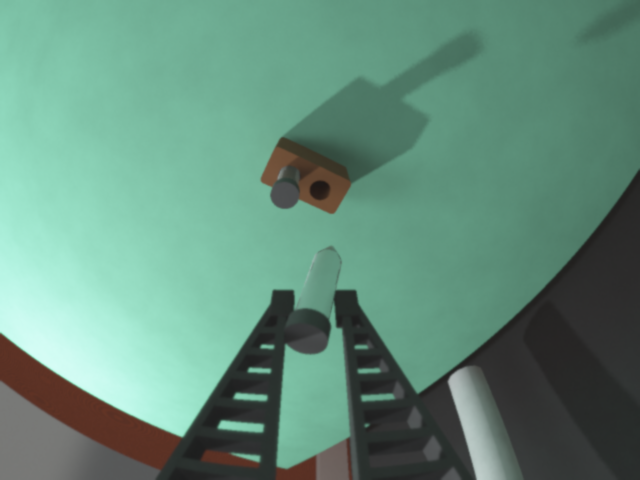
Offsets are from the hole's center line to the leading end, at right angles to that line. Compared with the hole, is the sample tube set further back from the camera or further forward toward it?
Further back
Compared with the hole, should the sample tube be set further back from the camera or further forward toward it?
Further forward
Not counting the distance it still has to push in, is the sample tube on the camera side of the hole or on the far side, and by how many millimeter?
On the far side, 8.7 mm.
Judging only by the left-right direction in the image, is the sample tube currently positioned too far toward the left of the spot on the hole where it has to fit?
No
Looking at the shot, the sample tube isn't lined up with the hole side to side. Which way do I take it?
Left
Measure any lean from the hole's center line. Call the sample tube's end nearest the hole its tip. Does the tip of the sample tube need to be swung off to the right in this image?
No.
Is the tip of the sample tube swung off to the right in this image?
Yes.
